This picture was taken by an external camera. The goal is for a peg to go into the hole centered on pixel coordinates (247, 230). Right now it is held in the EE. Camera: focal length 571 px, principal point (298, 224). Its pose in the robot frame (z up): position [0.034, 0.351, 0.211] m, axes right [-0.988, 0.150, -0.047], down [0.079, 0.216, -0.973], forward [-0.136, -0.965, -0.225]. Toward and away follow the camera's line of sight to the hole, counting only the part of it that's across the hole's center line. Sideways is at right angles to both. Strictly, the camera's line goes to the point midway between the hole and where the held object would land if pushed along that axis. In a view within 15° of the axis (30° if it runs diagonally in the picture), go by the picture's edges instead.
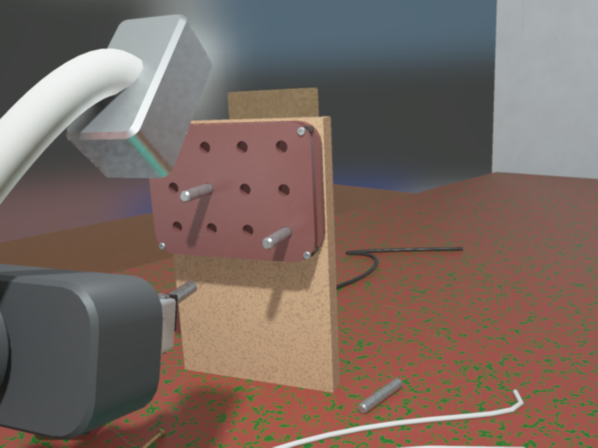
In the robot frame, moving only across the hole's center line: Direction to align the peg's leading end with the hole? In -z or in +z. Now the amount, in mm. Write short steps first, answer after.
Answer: Move down in the image ≈ -12.6 mm, along [-0.42, 0.24, -0.87]
Move away from the camera ≈ -2.3 mm, along [0.76, -0.44, -0.49]
z: -12.6 × -0.87 + -2.3 × -0.49 = 12.1 mm
So: 12.1 mm +z

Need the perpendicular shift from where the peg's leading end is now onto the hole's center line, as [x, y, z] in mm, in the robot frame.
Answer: [3.5, -2.1, 12.1]

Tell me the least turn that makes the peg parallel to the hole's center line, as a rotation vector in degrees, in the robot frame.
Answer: [2, -1, 0]

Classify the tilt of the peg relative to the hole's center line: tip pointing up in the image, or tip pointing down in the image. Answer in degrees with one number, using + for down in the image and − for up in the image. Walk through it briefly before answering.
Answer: Tip at (192, 286)
10 mm back along its center line: (182, 292)
If it were straight, that would be at (182, 292)
The difference has a component of 0.6 px down in the image
At about 1.89 px/mm, that's 0.6 / 1.89 = 0.3 mm
Its back end leans asin(0.3 / 10) = 2° that way, so its tip points up in the image
So: -2
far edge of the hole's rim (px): (243, 233)
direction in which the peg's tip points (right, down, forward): [0.37, -0.26, 0.89]
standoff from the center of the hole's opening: 77.5 mm
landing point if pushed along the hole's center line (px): (254, 248)
